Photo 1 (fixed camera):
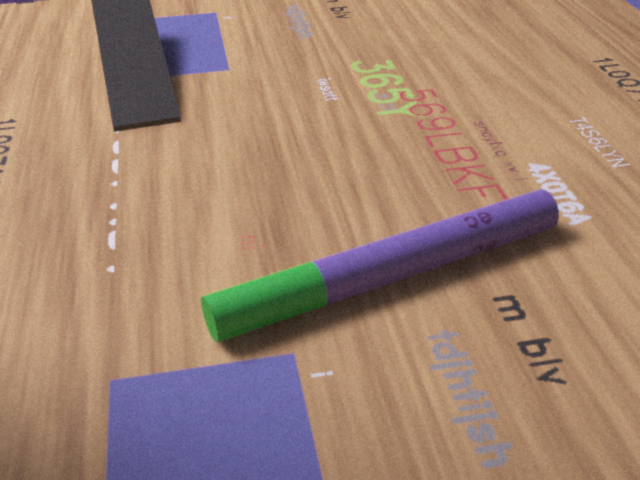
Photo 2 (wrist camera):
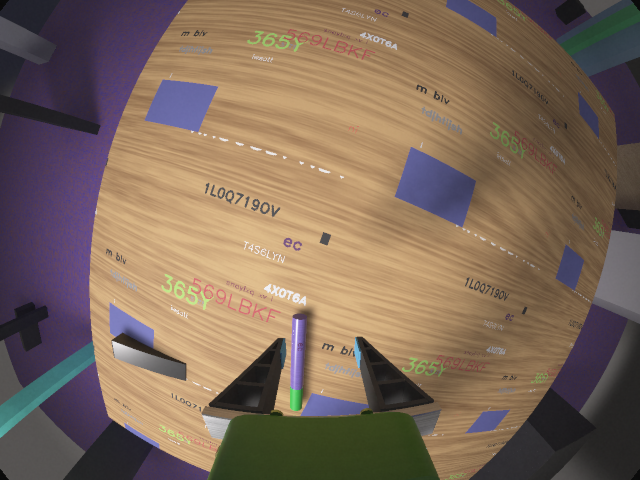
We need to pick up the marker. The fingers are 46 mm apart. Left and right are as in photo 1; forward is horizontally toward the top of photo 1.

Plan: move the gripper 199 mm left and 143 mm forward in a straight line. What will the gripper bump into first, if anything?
Nothing
